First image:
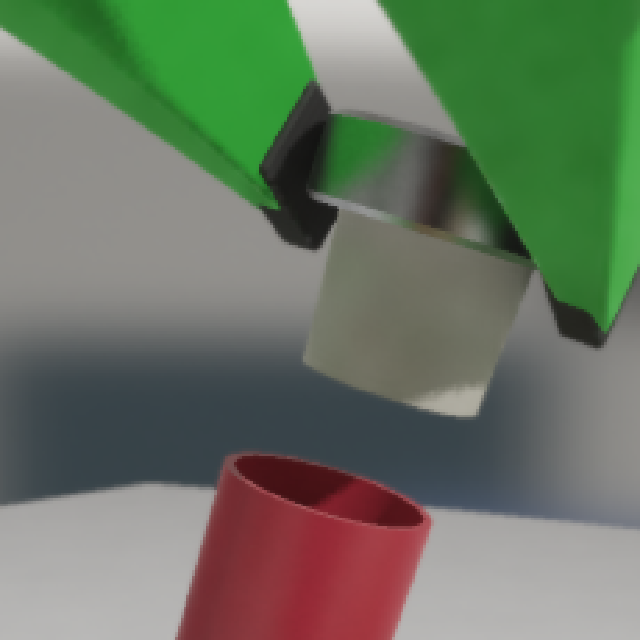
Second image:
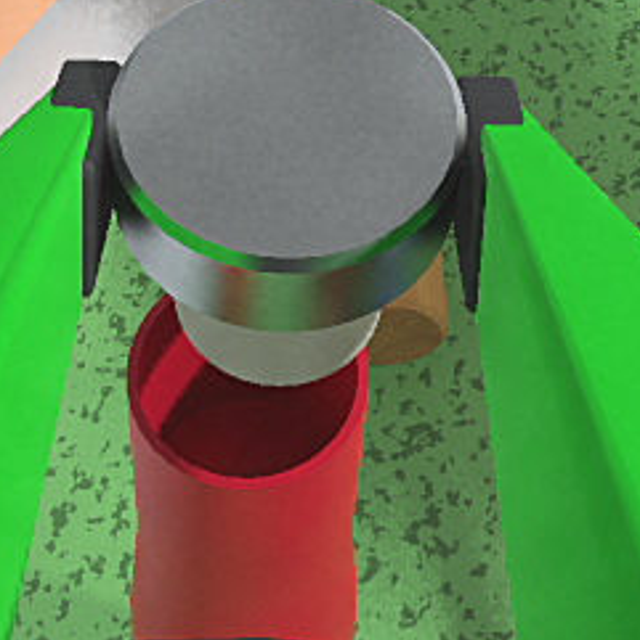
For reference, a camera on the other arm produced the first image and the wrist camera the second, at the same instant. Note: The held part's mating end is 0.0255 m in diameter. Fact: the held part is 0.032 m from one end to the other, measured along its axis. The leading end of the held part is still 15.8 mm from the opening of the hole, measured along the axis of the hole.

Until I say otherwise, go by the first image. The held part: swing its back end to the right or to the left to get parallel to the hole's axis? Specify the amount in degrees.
0 deg

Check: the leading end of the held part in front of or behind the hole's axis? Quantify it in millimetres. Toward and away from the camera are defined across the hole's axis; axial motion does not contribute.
0.2 mm in front

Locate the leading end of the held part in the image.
(390, 385)

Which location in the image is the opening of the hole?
(329, 489)

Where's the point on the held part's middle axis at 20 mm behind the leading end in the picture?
(437, 238)

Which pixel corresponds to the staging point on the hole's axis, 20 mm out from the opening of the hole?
(374, 346)

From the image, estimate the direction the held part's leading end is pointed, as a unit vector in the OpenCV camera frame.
[-0.29, 0.89, 0.34]

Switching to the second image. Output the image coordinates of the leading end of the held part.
(278, 287)

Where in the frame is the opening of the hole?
(247, 369)

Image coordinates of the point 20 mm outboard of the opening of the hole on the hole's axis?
(249, 274)

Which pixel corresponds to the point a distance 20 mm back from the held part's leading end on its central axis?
(284, 181)

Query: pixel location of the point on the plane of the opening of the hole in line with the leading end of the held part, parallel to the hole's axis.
(275, 361)

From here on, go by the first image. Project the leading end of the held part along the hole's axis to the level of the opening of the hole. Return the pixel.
(354, 497)

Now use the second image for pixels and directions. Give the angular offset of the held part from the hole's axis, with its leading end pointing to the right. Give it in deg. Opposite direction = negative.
0

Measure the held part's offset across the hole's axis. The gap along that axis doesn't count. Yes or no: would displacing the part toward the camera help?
Yes
